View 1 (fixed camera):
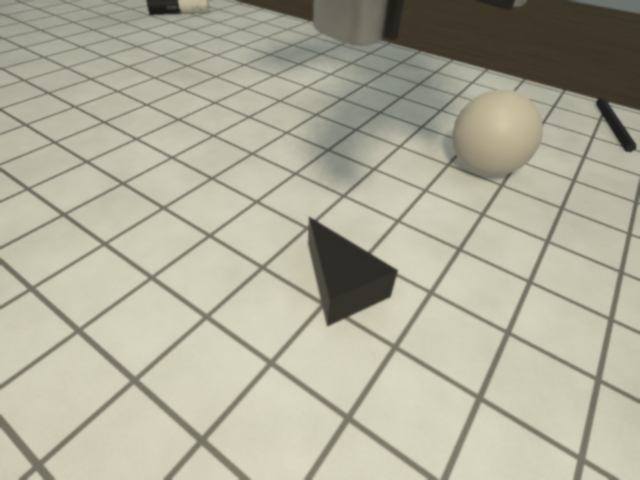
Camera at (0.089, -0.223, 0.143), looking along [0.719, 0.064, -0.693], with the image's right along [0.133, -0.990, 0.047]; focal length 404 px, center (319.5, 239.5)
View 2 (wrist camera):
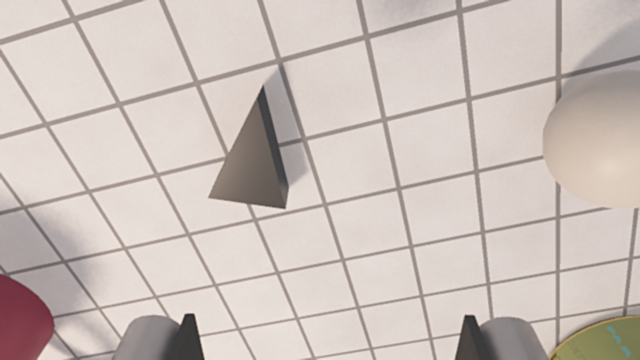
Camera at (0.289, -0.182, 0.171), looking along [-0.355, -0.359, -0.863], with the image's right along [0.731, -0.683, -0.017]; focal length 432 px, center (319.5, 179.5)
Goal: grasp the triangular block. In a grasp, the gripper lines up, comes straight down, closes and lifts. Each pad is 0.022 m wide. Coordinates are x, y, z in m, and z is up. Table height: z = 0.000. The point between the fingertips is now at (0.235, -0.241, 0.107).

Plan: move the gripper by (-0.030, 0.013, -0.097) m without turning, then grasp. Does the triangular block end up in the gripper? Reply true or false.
true

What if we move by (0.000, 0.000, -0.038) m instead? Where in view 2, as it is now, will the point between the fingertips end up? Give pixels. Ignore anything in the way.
(328, 240)

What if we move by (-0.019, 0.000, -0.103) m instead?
(296, 170)

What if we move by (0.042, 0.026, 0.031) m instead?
(462, 291)

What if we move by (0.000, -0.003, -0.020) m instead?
(336, 289)

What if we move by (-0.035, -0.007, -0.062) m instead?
(273, 261)

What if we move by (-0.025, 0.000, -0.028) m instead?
(265, 307)
